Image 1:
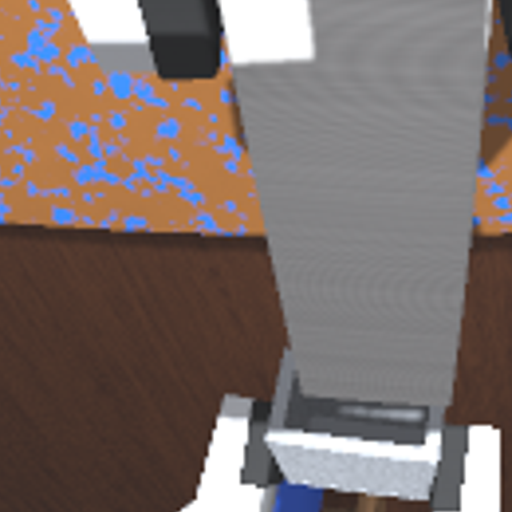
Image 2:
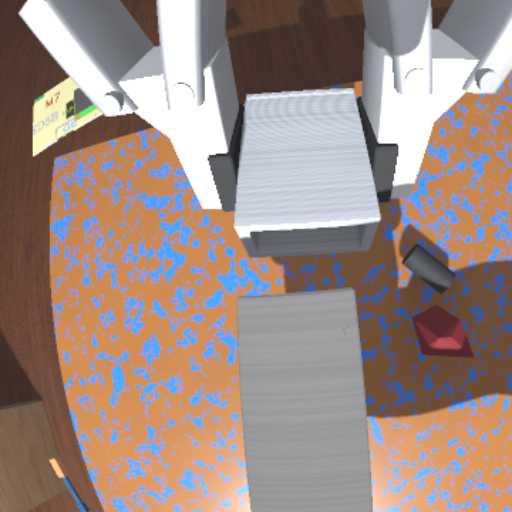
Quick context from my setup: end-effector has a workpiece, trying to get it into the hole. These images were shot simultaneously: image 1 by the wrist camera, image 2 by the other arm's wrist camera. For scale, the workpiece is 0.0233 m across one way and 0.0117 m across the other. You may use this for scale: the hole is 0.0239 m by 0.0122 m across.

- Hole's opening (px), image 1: (358, 405)
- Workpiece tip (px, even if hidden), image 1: (379, 370)
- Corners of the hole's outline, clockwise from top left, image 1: (295, 363), (433, 380), (424, 447), (282, 429)
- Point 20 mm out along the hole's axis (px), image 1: (355, 370)
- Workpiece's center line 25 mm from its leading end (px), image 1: (376, 296)
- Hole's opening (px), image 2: (308, 240)
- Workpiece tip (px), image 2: (296, 296)
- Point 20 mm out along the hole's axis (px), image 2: (313, 333)
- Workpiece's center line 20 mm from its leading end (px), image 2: (303, 389)
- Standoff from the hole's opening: 1.14 cm
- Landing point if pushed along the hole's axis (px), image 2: (294, 247)
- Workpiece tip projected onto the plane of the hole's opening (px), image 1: (379, 390)
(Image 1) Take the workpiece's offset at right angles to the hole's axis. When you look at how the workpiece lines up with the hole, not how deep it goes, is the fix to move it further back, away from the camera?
No
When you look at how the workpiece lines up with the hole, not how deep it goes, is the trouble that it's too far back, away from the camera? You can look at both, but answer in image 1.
Yes
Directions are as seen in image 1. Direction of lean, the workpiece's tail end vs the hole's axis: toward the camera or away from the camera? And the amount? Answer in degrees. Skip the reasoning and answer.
Away, 6.6°
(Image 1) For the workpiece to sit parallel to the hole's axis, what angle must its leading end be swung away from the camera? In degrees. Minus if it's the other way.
6.6
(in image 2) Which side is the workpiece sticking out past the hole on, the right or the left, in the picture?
left
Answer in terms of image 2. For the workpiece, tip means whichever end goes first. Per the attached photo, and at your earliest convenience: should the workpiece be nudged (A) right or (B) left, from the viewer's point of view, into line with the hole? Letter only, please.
A
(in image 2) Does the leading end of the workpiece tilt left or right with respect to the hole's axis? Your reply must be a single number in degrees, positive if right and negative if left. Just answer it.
-1.6
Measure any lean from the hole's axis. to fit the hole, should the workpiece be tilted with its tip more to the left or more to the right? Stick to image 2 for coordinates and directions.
right
